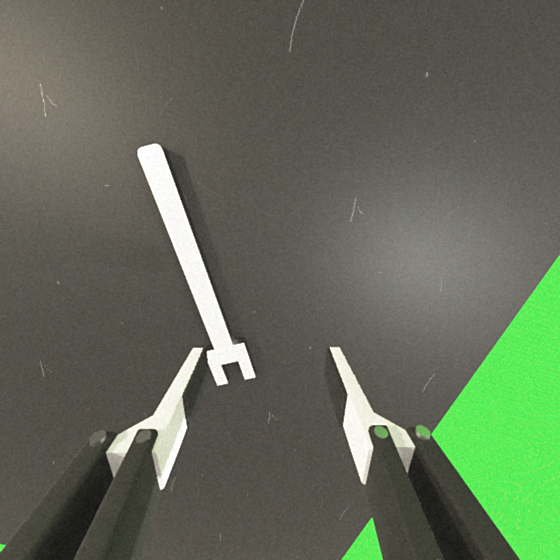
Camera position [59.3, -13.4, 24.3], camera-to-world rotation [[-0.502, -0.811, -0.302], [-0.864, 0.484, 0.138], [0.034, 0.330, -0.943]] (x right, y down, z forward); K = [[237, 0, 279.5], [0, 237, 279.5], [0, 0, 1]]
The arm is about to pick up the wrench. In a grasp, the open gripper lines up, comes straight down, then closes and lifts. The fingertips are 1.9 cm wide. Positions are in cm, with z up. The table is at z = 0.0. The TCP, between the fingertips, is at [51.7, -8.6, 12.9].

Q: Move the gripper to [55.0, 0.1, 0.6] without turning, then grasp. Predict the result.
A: A finger hits the wrench on the way in.

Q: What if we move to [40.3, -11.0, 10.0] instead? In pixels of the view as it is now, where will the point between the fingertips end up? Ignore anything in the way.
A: [365, 424]

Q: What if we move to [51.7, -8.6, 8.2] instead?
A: [268, 321]

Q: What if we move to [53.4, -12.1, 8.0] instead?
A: [297, 280]

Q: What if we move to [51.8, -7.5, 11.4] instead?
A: [252, 352]
